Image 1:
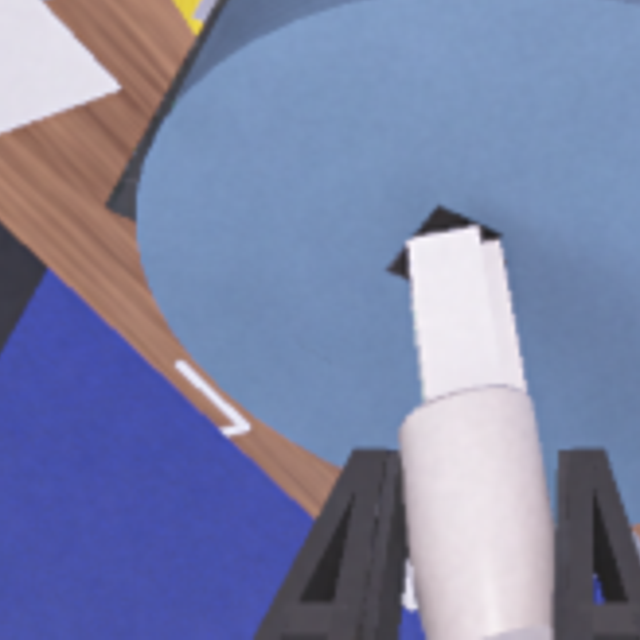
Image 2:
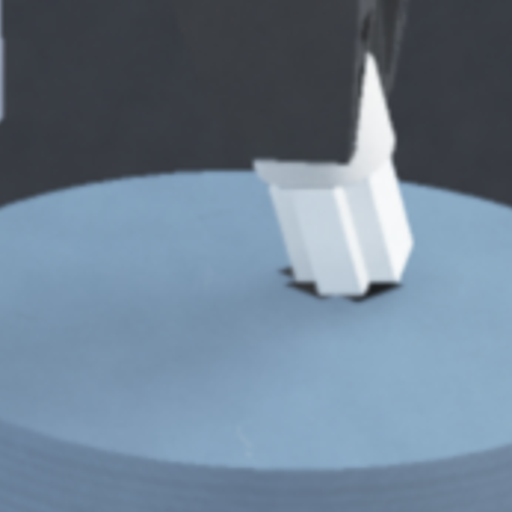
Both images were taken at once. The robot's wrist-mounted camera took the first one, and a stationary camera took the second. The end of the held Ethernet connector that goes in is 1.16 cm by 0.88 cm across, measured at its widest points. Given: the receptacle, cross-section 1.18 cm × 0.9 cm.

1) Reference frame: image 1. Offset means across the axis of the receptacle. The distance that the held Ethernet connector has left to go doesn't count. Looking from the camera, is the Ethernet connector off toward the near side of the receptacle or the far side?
Near side
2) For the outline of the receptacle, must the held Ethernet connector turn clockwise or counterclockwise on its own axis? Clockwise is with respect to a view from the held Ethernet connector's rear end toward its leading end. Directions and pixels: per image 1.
clockwise
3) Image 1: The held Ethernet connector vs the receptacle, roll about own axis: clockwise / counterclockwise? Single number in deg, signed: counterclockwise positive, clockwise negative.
+26.7
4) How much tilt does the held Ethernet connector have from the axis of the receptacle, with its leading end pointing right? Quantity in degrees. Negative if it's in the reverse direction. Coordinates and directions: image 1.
-20.3
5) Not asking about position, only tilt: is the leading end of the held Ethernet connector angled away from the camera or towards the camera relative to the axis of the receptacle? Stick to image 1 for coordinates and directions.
towards
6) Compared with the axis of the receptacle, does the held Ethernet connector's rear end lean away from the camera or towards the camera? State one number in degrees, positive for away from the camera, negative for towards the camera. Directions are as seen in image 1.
+6.4
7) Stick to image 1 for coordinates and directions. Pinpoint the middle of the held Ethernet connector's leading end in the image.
[443, 261]
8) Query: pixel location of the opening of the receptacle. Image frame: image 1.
[443, 252]
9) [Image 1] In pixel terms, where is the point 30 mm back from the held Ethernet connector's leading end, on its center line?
[492, 621]
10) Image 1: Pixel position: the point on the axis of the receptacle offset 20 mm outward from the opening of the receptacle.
[395, 454]
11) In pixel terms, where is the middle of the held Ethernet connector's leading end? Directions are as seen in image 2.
[354, 263]
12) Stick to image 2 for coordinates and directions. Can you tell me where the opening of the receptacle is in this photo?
[340, 278]
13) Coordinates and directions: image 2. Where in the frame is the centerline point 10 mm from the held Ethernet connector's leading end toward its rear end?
[335, 194]
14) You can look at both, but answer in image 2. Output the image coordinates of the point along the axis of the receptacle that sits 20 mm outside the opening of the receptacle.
[345, 110]
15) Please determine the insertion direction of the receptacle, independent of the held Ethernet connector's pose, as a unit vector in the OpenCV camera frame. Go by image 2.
[0.04, 0.93, 0.37]
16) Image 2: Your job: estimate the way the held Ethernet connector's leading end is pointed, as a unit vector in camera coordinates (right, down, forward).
[0.32, 0.77, 0.55]
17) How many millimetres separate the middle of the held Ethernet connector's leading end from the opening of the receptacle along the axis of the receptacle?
2 mm
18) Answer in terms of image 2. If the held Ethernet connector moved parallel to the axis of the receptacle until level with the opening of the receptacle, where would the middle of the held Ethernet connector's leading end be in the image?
[353, 282]
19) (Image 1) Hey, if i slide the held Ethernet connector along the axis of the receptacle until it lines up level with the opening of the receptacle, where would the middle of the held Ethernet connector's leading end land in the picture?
[447, 242]
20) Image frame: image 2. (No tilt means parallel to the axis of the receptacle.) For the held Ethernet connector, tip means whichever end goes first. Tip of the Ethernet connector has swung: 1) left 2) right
2
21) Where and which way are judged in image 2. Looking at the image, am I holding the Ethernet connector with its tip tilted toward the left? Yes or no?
No
